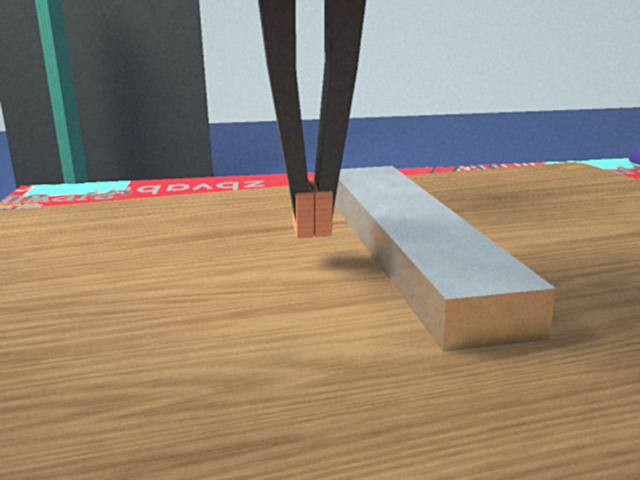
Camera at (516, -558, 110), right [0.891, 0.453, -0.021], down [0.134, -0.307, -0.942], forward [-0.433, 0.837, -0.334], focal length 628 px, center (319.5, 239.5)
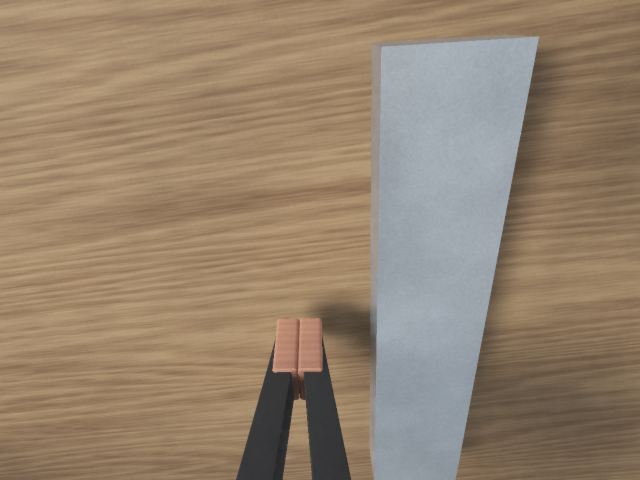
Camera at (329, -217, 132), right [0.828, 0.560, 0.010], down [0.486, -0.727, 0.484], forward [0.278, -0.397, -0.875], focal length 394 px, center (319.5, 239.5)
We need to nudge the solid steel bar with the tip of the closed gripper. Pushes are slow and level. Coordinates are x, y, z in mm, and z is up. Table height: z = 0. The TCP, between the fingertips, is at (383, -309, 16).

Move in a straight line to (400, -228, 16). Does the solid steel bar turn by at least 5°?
Yes

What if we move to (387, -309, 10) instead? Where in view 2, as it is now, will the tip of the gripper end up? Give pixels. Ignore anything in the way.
(308, 327)
